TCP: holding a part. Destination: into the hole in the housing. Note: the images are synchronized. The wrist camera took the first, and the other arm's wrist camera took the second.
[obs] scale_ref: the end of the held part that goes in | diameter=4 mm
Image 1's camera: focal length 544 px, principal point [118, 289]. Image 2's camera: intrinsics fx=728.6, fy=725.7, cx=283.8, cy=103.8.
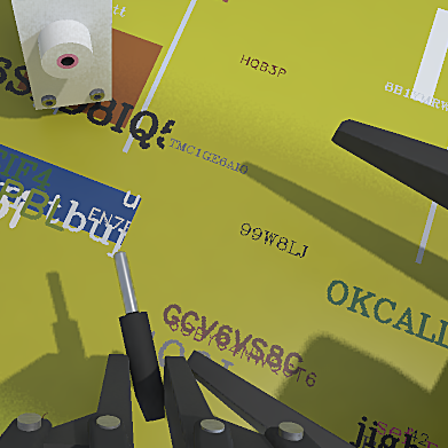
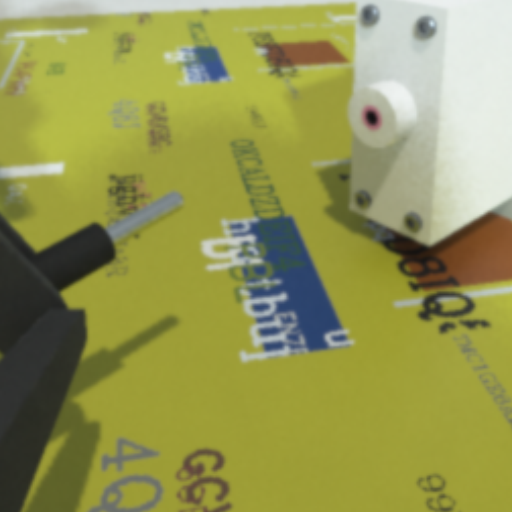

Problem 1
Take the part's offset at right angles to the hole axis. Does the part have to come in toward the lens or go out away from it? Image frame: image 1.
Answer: out

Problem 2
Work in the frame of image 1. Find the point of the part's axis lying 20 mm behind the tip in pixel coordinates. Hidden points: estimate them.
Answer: [134, 321]

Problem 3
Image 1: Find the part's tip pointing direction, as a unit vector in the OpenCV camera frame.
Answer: [-0.21, -0.97, 0.14]

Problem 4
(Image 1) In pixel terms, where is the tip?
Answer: [119, 252]

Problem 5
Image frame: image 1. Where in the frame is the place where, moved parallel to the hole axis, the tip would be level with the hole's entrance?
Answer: [86, 54]

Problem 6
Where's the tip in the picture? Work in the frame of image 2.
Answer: [179, 198]

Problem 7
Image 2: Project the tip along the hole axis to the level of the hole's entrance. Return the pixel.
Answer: [389, 116]

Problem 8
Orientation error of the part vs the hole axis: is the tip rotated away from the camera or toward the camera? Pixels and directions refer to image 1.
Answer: toward

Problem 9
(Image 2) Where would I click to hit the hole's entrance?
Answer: [371, 117]

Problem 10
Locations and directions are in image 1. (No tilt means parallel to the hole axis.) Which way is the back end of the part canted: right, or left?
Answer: It's canted right.

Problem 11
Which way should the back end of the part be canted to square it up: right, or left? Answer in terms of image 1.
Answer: It should be canted left.

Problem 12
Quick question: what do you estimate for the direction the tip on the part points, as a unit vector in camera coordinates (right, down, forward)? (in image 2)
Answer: [0.69, -0.35, 0.64]

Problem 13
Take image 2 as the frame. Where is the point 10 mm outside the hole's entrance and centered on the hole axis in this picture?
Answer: [346, 127]

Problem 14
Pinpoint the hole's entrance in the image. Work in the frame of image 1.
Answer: [67, 61]

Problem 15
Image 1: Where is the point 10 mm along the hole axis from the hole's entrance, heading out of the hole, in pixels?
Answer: [71, 88]
